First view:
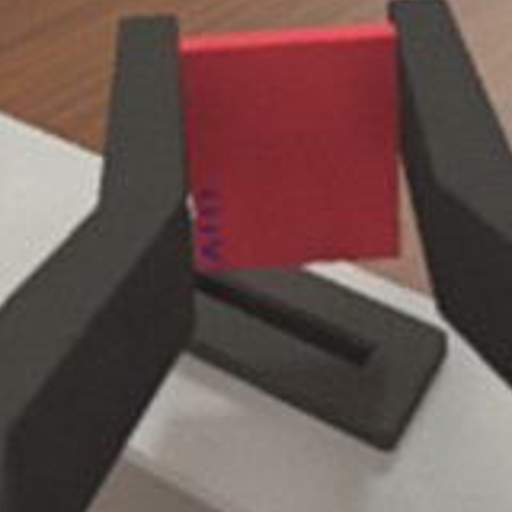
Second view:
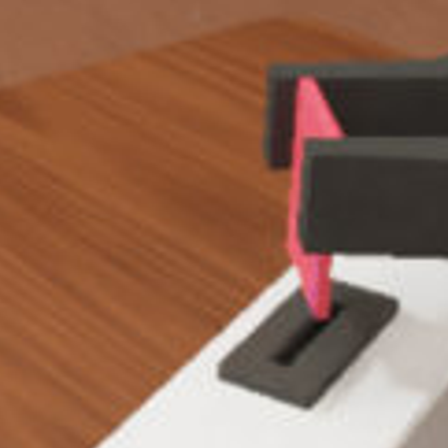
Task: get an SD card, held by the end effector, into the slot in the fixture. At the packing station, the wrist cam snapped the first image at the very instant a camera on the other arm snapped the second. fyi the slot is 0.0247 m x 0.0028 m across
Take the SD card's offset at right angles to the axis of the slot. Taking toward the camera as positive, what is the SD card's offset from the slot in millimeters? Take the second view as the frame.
-3 mm
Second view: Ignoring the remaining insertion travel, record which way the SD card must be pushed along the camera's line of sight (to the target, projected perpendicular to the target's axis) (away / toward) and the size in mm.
Toward, 3 mm
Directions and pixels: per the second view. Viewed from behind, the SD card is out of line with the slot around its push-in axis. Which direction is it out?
Counterclockwise
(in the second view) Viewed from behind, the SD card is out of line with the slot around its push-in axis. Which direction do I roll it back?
Clockwise
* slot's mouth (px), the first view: (274, 312)
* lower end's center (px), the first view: (299, 260)
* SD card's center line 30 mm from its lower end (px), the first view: (287, 51)
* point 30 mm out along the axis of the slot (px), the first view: (261, 109)
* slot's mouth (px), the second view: (311, 329)
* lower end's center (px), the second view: (306, 281)
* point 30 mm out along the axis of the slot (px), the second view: (324, 167)
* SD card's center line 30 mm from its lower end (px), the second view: (319, 118)
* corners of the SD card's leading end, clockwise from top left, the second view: (287, 247), (299, 247), (327, 318), (314, 318)
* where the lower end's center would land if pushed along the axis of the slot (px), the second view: (303, 319)
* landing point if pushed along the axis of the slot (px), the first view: (301, 306)
